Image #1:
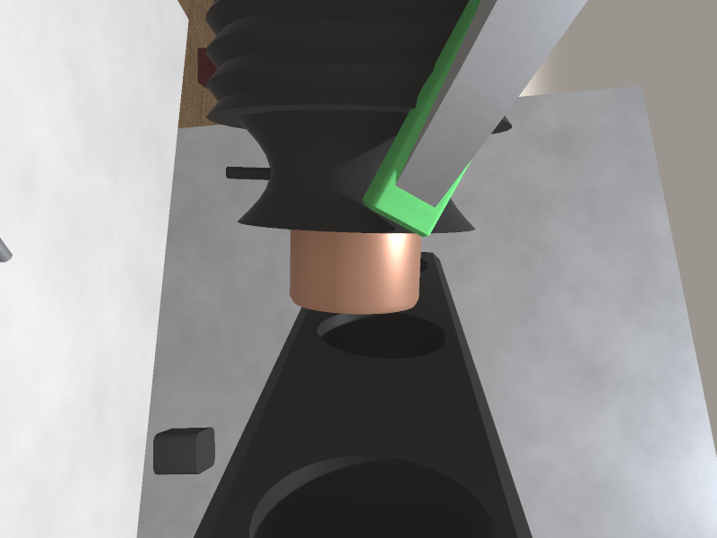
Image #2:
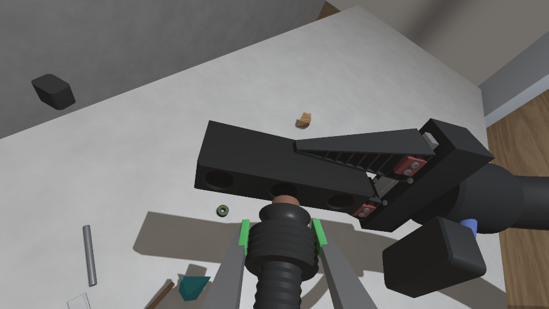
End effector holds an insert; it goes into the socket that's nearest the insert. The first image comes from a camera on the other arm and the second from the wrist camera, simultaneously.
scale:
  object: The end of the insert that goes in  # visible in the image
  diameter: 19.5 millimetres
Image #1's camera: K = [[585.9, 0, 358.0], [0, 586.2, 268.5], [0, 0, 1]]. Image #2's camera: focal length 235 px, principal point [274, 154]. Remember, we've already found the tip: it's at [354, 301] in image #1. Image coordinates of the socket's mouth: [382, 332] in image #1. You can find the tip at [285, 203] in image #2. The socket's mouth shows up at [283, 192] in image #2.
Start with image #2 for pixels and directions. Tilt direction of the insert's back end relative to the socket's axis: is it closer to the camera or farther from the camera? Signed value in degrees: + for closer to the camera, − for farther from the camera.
1
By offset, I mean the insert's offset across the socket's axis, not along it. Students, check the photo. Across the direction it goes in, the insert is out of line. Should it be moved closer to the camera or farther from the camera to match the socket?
Closer
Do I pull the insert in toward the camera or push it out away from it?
Pull it in toward the camera, 5.3 mm.
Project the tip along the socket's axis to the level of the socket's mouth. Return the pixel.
[285, 196]
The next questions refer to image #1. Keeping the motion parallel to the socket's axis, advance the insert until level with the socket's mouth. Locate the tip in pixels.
[352, 336]
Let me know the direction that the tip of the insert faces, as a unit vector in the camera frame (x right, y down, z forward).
[-0.03, 0.99, 0.14]
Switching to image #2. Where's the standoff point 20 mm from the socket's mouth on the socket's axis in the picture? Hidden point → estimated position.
[285, 217]
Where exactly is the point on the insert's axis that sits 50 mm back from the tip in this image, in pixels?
[279, 278]
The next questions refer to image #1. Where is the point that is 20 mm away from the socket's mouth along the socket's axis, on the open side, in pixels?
[390, 206]
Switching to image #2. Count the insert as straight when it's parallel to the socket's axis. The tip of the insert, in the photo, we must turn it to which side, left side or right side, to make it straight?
left
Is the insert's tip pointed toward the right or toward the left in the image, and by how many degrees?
Toward the right, 7°
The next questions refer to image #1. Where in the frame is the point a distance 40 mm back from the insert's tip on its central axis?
[362, 25]
